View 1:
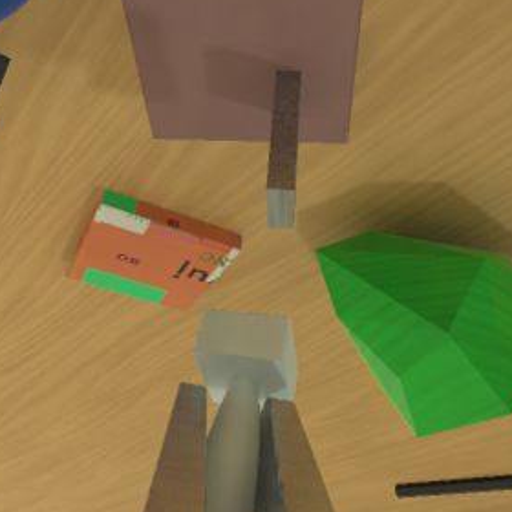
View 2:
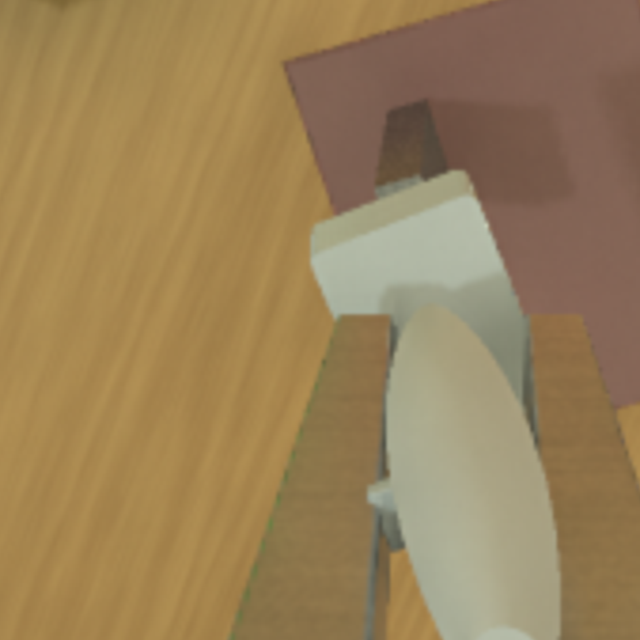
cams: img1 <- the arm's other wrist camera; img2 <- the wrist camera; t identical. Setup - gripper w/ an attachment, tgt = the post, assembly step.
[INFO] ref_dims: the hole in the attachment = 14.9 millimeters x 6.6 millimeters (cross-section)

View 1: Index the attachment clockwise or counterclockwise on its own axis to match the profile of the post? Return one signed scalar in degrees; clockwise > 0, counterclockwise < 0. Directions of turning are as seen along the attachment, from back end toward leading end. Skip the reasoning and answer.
4
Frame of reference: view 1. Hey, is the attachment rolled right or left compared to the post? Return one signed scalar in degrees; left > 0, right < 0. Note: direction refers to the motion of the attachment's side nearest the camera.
4
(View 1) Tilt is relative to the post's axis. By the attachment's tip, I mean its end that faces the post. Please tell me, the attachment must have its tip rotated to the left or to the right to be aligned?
To the left.
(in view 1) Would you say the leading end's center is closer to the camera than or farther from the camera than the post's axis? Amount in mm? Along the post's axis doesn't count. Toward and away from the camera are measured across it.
3.3 mm farther
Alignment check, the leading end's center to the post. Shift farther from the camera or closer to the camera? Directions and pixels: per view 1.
closer
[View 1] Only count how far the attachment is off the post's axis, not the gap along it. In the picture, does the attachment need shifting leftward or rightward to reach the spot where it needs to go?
It needs shifting rightward.
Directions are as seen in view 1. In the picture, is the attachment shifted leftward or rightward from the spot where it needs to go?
It's shifted leftward.
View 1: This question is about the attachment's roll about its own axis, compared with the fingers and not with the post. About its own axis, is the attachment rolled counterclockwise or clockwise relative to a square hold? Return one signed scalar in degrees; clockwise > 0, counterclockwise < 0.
-21
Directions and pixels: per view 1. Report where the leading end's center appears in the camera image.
[253, 342]
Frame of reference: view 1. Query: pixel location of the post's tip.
[280, 209]
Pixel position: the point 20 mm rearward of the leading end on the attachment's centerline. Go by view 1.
[235, 432]
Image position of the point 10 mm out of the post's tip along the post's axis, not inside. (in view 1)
[277, 245]
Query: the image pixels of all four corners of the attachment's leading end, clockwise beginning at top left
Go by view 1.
[202, 307], [291, 316], [298, 373], [221, 364]
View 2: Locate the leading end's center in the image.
[430, 303]
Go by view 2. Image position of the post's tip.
[413, 232]
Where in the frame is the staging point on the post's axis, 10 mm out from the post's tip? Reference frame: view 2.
[411, 261]
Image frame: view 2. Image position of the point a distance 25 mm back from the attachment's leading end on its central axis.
[451, 403]
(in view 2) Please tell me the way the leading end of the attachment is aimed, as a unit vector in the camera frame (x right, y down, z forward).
[-0.10, -0.24, 0.96]
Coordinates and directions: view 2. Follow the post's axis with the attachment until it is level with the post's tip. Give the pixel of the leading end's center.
[435, 203]
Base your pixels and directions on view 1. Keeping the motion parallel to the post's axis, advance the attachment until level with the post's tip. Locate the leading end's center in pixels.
[264, 217]
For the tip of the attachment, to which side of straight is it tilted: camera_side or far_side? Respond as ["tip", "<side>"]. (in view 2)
["tip", "far_side"]
